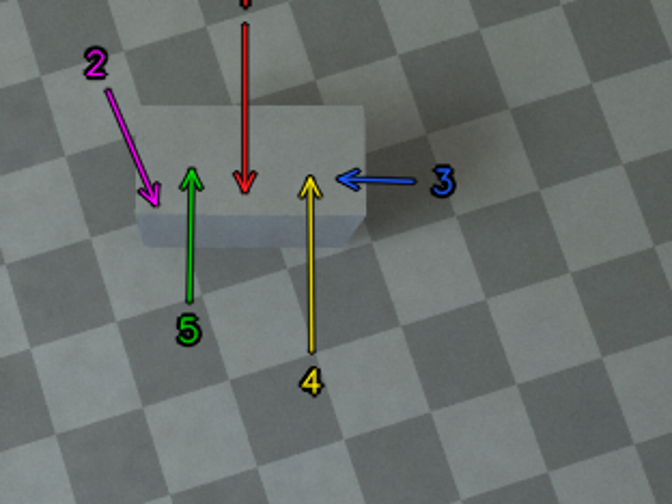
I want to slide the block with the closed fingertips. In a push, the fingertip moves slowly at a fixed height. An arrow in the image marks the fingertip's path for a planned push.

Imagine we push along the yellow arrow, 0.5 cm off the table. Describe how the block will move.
It slides, and turns counterclockwise by about 30° (seen from above).
